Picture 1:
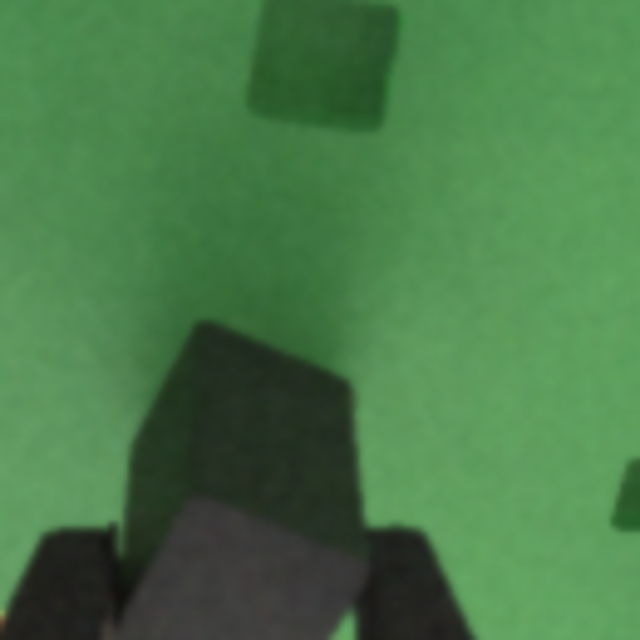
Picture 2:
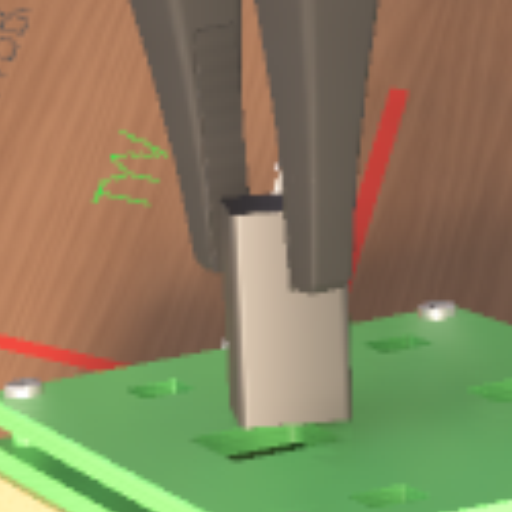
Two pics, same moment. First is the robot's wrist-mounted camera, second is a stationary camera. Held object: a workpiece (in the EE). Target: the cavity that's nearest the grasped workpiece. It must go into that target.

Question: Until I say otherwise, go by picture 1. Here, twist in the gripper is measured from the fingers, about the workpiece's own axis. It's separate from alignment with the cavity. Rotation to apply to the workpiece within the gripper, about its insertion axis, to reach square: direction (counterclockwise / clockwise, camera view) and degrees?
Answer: counterclockwise, 25.5°
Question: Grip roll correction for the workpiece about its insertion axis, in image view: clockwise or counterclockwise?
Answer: counterclockwise
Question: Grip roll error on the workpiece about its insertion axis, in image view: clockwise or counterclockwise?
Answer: clockwise
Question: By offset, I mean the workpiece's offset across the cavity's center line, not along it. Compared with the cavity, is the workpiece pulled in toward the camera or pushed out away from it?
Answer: Pulled in
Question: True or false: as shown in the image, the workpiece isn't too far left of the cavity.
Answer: False
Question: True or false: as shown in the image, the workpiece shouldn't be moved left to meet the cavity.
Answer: True
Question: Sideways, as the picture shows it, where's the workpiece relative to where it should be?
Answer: Too far left
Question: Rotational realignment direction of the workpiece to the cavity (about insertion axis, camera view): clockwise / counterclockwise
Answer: counterclockwise
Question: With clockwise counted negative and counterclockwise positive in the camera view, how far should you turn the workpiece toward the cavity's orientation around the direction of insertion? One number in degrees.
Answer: +17.4°
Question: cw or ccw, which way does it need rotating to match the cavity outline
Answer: ccw
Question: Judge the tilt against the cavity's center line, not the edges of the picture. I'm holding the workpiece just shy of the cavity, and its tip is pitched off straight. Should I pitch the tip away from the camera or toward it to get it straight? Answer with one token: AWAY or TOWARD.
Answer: TOWARD
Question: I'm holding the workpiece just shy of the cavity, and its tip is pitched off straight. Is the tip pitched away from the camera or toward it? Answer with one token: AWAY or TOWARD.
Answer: AWAY
